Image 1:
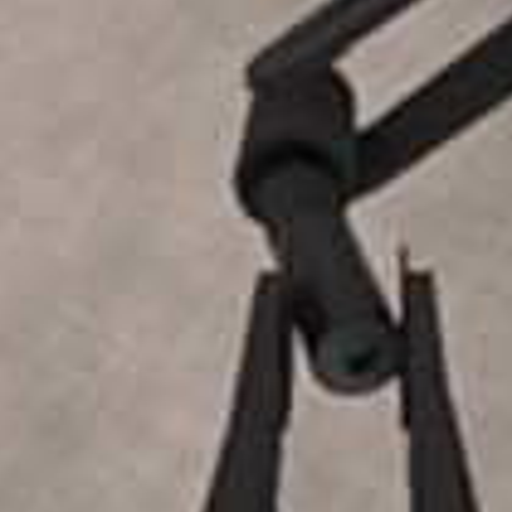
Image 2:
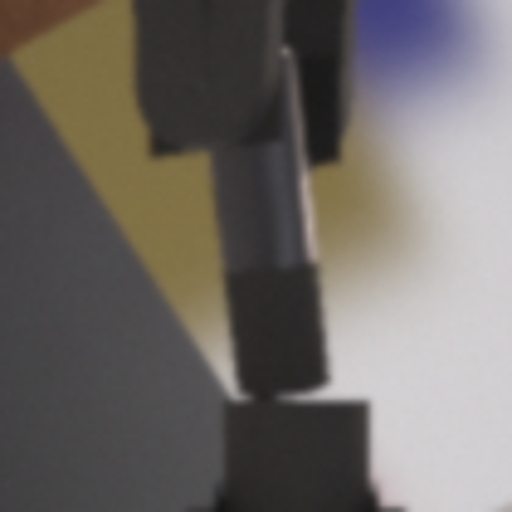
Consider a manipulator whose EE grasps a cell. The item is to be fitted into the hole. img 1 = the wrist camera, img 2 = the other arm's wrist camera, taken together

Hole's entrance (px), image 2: (297, 400)
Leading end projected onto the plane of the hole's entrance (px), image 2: (284, 400)
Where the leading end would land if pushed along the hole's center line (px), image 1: (295, 195)
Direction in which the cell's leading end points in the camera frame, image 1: [-0.22, -0.42, 0.88]
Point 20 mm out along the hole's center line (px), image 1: (287, 240)
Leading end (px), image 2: (284, 389)
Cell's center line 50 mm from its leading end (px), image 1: (359, 358)
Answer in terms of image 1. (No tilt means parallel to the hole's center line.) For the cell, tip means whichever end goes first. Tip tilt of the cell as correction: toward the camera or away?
As correction, the tip should be tilted 2° toward the camera.
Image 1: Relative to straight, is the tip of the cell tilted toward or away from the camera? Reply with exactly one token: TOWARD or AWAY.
AWAY
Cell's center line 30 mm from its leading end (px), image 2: (261, 190)
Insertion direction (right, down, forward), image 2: [0.00, 1.00, 0.00]
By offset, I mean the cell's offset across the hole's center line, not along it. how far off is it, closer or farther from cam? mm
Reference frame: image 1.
farther, 2 mm
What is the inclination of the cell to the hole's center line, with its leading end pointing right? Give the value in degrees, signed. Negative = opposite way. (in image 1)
-13
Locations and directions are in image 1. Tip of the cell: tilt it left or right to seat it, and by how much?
Right by 13°
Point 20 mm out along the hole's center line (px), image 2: (297, 267)
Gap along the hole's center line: 2 mm
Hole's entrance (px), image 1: (294, 184)
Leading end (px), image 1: (294, 199)
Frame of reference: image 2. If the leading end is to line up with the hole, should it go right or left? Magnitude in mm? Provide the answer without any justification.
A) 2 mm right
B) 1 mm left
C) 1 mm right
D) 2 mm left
A
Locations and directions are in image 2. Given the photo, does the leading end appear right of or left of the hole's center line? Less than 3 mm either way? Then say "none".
none
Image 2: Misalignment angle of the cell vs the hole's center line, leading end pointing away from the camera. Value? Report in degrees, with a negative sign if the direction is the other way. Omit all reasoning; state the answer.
12
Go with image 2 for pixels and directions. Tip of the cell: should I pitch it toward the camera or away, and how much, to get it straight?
Toward, 12°
